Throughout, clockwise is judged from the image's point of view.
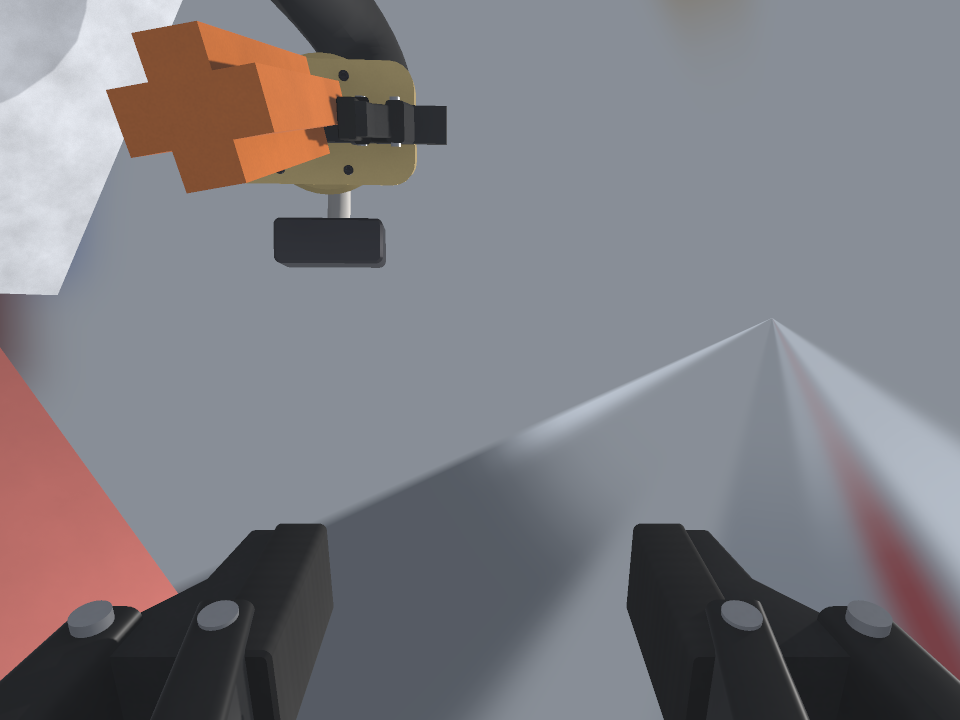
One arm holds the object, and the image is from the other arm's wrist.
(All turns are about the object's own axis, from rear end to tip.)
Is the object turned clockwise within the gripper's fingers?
No
